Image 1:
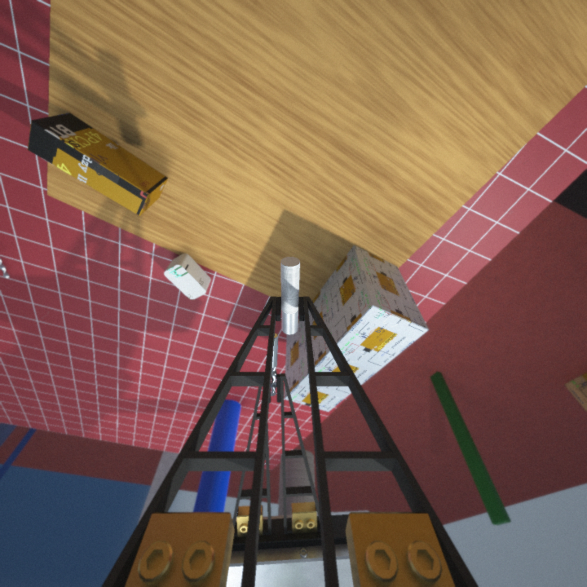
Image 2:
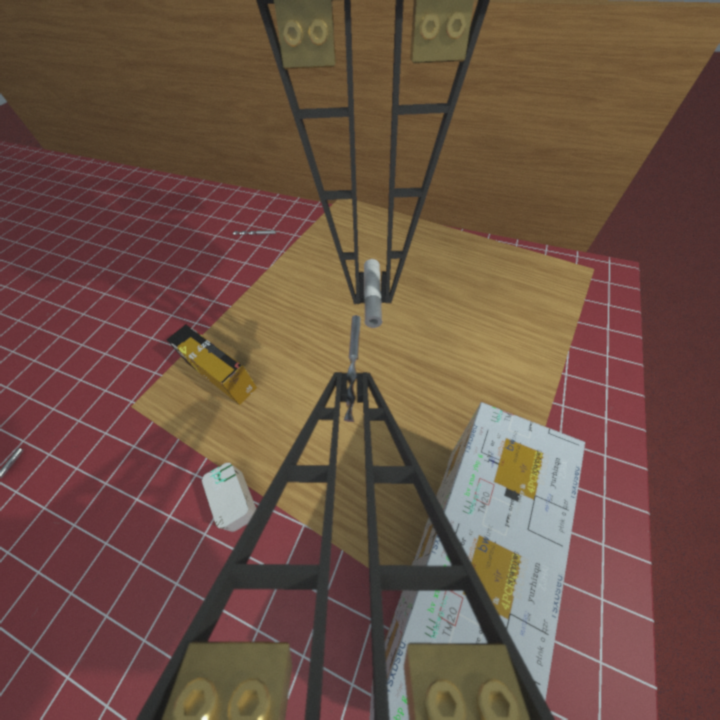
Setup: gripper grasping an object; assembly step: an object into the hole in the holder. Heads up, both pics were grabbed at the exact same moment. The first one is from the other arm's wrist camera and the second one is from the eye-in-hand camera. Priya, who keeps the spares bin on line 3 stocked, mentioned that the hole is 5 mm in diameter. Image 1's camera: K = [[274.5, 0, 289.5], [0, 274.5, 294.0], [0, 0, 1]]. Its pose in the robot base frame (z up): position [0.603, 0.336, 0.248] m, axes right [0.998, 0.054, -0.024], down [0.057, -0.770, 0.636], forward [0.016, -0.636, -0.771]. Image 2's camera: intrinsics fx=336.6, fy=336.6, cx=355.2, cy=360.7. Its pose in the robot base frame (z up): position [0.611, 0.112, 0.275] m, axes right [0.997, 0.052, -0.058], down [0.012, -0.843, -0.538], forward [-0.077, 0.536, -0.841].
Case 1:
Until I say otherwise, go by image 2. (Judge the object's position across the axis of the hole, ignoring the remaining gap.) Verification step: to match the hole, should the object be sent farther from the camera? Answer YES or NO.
YES

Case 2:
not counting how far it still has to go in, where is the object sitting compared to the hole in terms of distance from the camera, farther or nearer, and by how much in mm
nearer, 4.5 mm

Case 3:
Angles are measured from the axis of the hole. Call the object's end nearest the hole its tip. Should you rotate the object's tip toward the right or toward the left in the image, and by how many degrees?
Toward the left, 3°

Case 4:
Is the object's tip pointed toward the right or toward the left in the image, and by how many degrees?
Toward the right, 3°
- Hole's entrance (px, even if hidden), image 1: (289, 328)
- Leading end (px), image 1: (274, 335)
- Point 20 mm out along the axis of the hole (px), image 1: (289, 352)
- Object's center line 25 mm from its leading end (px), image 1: (273, 364)
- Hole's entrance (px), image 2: (373, 322)
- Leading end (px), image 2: (356, 317)
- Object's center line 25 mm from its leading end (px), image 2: (353, 358)
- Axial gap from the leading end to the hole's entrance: 0.8 mm
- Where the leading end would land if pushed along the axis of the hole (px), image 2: (356, 316)
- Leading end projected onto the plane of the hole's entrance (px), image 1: (274, 334)

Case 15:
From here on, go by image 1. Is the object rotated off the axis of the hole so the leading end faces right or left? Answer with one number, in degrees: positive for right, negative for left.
3

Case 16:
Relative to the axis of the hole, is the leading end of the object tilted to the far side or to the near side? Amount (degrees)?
1 degree to the far side
